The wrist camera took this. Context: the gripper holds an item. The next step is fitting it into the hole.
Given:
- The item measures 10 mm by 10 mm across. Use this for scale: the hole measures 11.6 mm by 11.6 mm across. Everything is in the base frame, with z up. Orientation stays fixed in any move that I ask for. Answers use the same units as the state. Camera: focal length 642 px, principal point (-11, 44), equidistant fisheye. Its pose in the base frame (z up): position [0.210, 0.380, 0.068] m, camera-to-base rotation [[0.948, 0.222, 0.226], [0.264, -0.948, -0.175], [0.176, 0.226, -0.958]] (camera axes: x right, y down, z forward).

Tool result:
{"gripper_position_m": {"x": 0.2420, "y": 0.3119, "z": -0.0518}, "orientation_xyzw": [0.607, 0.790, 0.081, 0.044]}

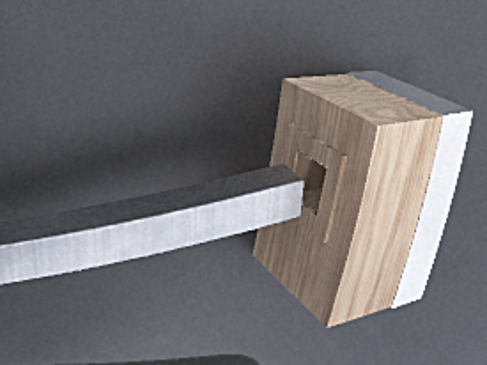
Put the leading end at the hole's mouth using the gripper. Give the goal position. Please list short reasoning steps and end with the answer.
Now at {"x": 0.2420, "y": 0.3119, "z": -0.0518}
Move by {"x": 0.0063, "y": 0.0018, "z": -0.0024}
x: 0.2420 + 0.0063 = 0.2483
y: 0.3119 + 0.0018 = 0.3137
z: -0.0518 - 0.0024 = -0.0542
Answer: {"x": 0.2483, "y": 0.3137, "z": -0.0542}
